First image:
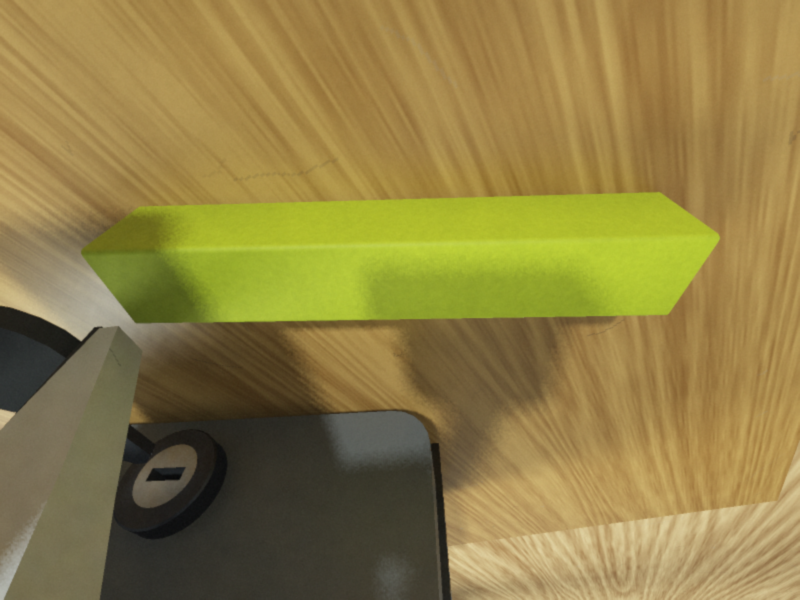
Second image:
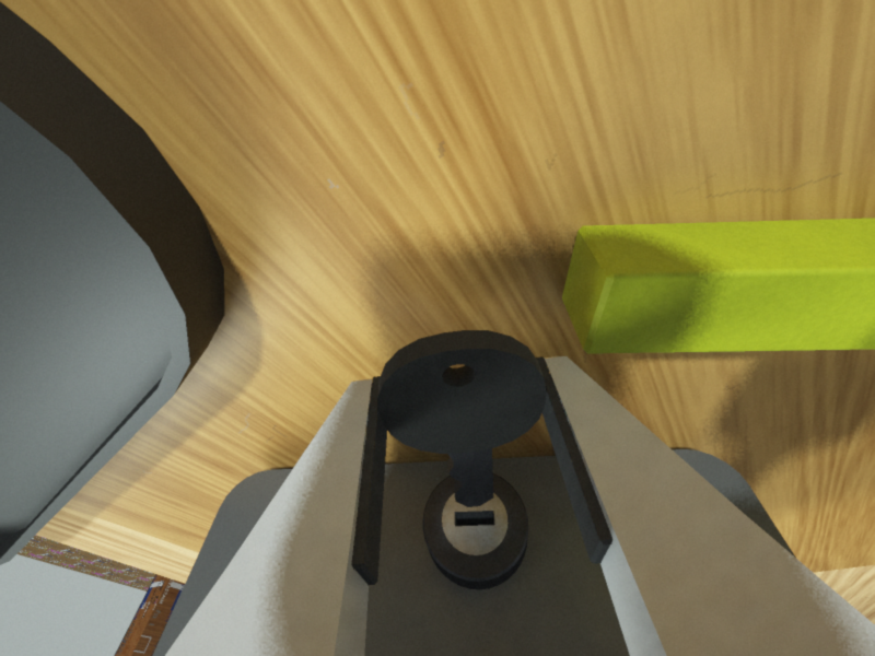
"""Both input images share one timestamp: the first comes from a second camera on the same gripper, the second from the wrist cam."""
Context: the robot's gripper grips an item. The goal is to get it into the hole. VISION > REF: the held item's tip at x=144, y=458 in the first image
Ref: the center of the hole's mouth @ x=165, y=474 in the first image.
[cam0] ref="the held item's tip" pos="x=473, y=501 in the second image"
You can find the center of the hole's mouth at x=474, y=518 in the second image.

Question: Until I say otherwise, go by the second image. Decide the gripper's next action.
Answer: Twist the item 4° clockwise, as seen from its back end. Then guide it straight in.
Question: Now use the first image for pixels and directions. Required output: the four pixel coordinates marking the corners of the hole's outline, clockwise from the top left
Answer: x=152, y=468, x=186, y=466, x=179, y=480, x=145, y=481
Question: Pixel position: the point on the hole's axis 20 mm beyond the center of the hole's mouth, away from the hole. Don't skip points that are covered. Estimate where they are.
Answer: x=104, y=430
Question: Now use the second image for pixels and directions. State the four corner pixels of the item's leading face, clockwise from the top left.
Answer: x=466, y=495, x=478, y=494, x=480, y=506, x=468, y=507
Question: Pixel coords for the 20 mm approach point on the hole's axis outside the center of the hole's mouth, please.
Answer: x=468, y=471
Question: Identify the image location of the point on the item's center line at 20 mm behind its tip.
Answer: x=466, y=445
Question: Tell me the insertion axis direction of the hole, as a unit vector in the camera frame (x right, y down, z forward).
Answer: [0.12, 0.75, 0.65]
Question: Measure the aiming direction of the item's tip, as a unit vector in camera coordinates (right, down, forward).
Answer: [0.12, 0.75, 0.65]
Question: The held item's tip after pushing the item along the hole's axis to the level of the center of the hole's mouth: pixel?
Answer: x=475, y=518
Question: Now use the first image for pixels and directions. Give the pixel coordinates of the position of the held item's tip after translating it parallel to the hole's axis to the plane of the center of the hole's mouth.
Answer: x=166, y=474
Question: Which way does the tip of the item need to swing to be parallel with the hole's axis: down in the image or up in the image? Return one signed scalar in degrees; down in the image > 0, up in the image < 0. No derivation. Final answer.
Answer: 0
